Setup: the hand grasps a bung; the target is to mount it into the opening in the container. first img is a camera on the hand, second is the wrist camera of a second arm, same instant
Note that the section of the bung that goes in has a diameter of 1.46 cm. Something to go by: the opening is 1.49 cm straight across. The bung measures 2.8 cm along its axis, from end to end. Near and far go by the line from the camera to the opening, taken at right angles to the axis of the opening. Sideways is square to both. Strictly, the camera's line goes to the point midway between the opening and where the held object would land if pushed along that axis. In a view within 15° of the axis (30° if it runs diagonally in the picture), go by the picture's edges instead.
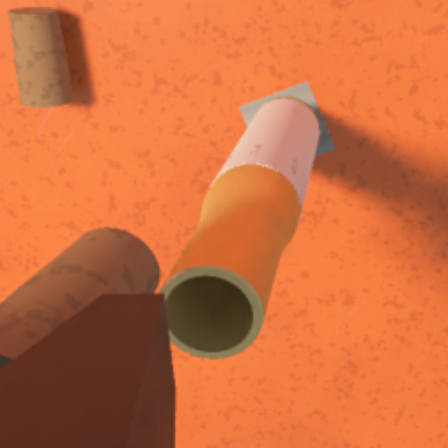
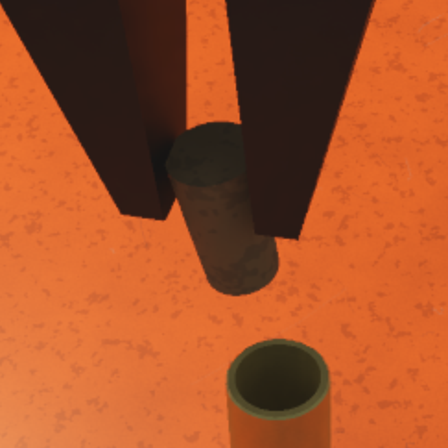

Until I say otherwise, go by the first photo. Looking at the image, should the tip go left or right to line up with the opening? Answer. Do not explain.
Right

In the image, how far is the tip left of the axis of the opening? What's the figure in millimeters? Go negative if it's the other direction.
16

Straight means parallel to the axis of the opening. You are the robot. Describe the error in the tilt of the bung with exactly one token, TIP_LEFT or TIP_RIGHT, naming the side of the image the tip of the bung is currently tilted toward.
TIP_RIGHT

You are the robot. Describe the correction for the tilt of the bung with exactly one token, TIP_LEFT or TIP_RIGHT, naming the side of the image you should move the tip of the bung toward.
TIP_LEFT

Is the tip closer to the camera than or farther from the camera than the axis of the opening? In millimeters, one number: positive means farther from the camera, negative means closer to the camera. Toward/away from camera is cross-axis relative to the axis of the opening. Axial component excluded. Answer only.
-7

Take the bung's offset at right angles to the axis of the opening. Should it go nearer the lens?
No

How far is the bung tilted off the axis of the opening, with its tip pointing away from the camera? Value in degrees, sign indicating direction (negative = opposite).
-8

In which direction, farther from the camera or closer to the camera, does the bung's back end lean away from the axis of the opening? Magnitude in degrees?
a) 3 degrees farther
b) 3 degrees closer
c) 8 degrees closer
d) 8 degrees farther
d

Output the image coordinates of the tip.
x=116, y=266

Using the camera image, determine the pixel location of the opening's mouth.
x=208, y=314

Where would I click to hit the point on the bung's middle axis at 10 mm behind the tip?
x=80, y=307

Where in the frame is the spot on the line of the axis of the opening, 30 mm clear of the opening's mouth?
x=154, y=444

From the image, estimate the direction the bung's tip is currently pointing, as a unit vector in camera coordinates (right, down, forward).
[0.11, -0.40, 0.91]

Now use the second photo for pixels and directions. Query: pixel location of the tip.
x=242, y=267

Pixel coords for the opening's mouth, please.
x=278, y=376

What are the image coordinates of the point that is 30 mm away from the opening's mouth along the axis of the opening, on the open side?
x=273, y=251

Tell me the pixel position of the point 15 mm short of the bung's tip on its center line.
x=226, y=208

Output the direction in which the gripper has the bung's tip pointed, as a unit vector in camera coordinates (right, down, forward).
[0.13, 0.73, 0.67]

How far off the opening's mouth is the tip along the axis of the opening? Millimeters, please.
10 mm

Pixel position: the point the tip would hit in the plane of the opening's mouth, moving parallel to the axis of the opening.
x=245, y=307

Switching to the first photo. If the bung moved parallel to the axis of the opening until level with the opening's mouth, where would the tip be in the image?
x=139, y=236
